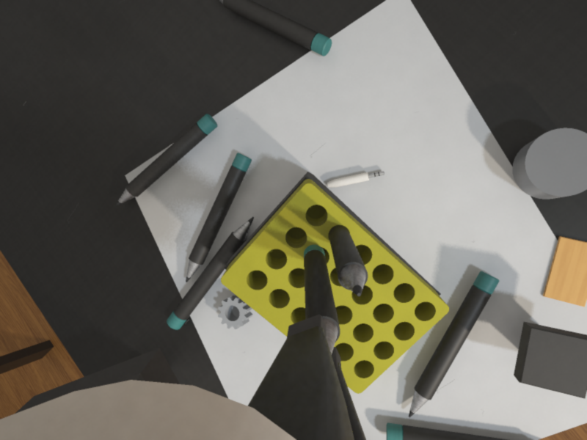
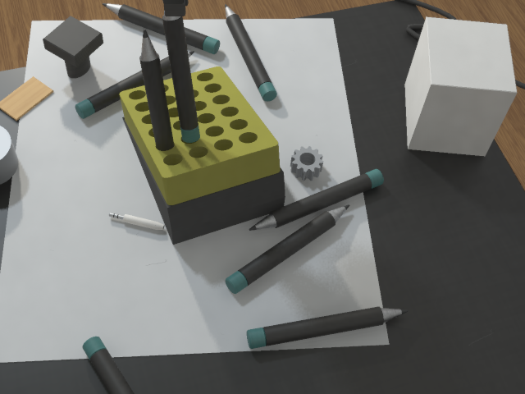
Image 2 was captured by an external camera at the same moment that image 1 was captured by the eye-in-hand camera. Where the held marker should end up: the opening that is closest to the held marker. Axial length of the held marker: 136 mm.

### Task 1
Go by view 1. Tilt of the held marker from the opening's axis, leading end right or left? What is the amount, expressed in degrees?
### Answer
left, 1 deg
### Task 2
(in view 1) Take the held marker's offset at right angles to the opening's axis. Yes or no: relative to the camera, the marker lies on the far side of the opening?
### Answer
No
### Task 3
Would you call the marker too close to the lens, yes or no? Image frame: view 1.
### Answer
Yes
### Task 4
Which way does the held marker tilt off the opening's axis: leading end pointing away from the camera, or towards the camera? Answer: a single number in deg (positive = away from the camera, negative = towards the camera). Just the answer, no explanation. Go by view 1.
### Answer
-1
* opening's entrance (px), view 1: (318,257)
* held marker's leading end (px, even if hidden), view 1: (314,254)
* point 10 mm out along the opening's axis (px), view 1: (319,261)
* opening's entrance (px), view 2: (190,138)
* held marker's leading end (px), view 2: (191,138)
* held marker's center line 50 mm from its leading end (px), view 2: (183,87)
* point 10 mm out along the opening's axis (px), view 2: (188,128)
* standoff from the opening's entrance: 2.8 mm
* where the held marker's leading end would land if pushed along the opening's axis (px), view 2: (191,141)
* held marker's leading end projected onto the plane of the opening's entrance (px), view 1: (313,253)
